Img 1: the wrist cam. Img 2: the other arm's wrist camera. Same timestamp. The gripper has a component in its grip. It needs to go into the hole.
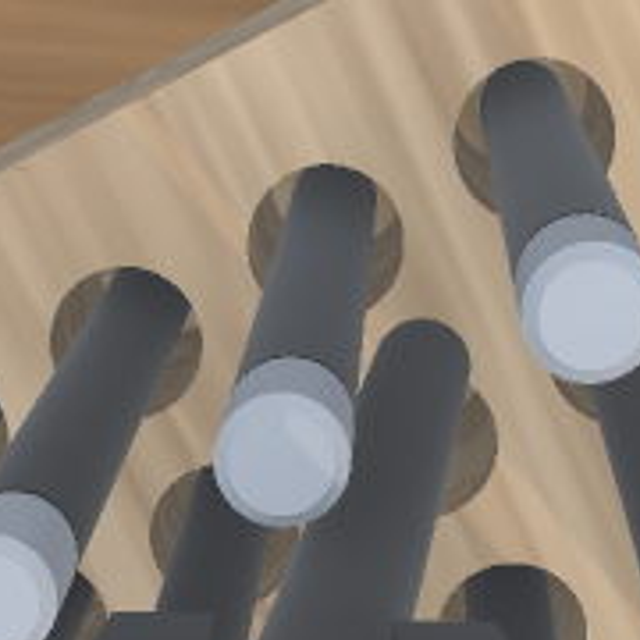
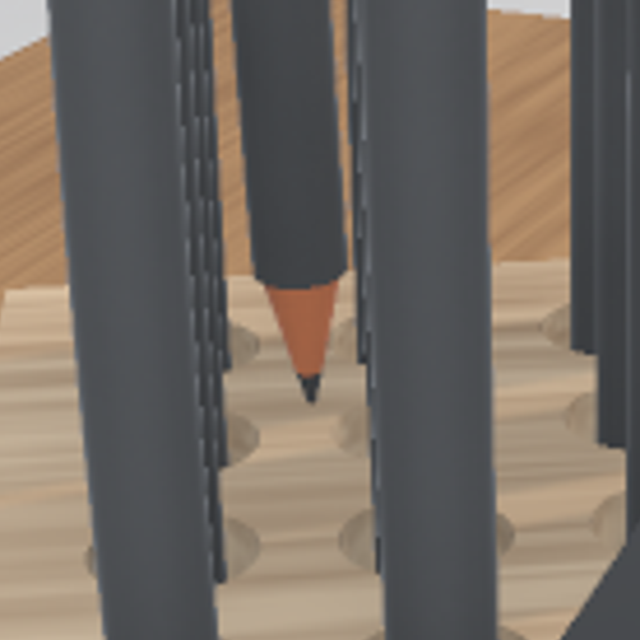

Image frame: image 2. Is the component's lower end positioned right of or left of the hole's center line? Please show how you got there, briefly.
Leading end at (311, 401), hole at (412, 428)
Gap along the axis ≈ 0.9 mm
Pushed straight in, it lands at (312, 410)
Its miss has a component of 98.9 px left
Scale that way ≈ 11.13 px/mm
Offset = 98.9 / 11.13 = 8.9 mm
Answer: Left

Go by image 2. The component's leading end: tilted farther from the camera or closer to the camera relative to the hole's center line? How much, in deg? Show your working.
If it were straight, the component would be seen about 66° from end-on
It's seen about 62° from end-on
Its tail end leans 66 - 62 = 4° closer to the camera, so its leading end points farther from the camera
Answer: Farther, 4 deg

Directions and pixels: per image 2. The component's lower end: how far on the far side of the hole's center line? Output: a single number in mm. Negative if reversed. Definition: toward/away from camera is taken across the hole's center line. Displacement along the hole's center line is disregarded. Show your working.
Image 2: leading end at (311, 401), hole at (412, 428)
Image 1: leading end at (430, 338), hole at (420, 444)
Let g be the gap along the axis, d the offset away from image 2's camera, and s the offset to the right in image 2
s ≈ -8.9 mm
In image 2 it looks 2.8 mm out along the axis: 0.91 g + 0.42 d + 0.01 s = 2.8
In image 1 it looks 1.0 mm across the axis (right is positive): 0.92 d + 0.4 s = 1.0
Solving: g = 0.9 mm, d = 5.0 mm
Answer: 5.0

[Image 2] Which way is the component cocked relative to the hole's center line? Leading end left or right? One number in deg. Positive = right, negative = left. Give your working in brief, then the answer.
Leading end at (311, 401)
30 mm back along its center line: (286, 87)
If it were straight, that would be at (296, 80)
The difference has a component of 10.0 px left
At about 11.66 px/mm, that's 10.0 / 11.66 = 0.9 mm
Its tail end leans asin(0.9 / 30) = 2° that way, so its leading end points right
Answer: 2
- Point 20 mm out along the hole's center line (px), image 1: (421, 497)
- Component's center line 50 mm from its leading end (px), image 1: (390, 466)
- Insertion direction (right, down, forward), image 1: [0.10, -0.38, 0.92]
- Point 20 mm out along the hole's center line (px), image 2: (405, 215)
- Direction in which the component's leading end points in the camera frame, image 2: [-0.02, 0.87, 0.50]
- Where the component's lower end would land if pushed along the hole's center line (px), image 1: (430, 336)
